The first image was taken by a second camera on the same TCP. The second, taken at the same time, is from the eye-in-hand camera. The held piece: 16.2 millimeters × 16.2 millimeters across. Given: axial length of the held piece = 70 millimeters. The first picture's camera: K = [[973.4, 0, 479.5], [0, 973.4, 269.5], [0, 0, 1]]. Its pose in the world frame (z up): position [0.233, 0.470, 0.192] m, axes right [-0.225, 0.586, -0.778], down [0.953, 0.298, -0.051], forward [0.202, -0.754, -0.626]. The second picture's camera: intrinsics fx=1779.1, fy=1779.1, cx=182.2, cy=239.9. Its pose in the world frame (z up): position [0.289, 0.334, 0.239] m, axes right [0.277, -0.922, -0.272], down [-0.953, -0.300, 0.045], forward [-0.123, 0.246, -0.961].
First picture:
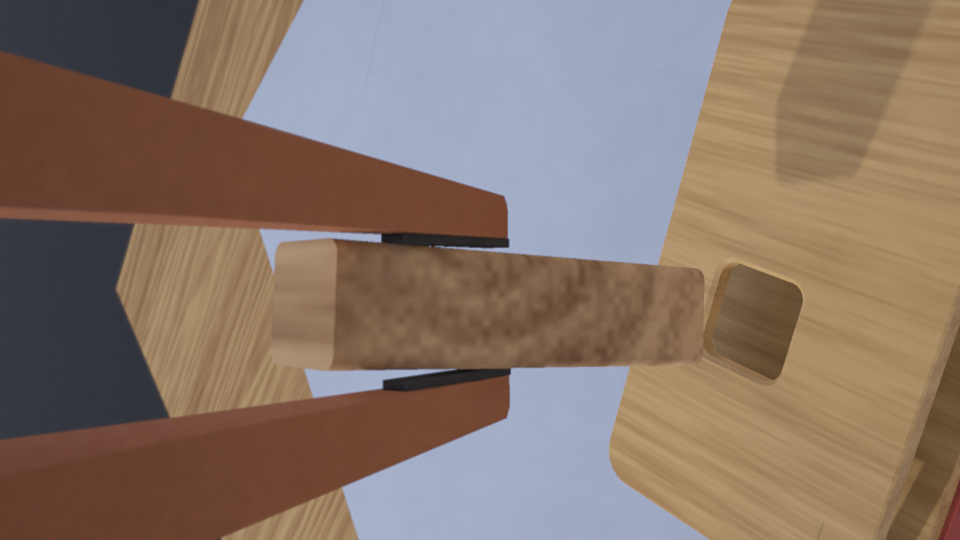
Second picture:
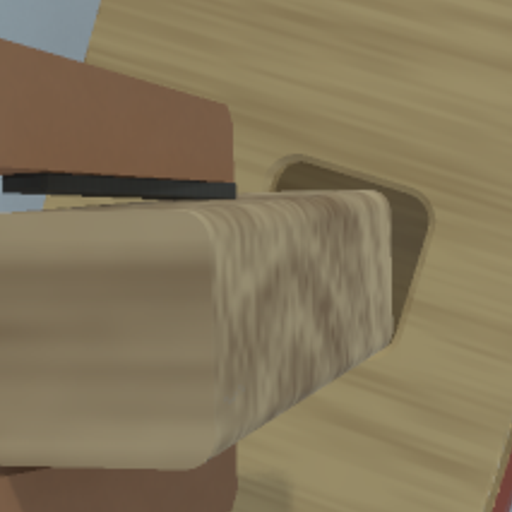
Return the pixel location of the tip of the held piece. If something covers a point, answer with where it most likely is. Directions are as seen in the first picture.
(665, 315)
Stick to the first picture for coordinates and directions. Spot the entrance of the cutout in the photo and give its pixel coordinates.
(747, 320)
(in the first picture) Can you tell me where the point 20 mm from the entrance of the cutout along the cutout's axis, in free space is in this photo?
(676, 318)
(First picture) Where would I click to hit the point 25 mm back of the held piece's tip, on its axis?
(559, 312)
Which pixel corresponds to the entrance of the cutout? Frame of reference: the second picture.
(332, 256)
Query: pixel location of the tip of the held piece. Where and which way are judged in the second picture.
(311, 271)
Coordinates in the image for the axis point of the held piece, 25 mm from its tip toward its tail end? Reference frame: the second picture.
(253, 289)
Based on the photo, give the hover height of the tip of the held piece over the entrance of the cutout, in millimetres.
20.6 mm
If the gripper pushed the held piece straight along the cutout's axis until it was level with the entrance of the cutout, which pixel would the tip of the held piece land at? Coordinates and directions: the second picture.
(348, 260)
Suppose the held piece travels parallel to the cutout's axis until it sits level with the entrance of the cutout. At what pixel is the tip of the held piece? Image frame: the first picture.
(739, 318)
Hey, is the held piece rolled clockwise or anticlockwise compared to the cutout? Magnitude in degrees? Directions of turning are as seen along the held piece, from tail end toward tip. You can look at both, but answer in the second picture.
Anticlockwise, 18 degrees
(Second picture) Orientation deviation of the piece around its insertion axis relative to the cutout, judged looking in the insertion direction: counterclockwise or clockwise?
counterclockwise
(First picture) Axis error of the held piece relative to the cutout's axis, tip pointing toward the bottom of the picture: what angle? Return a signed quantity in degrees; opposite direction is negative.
0
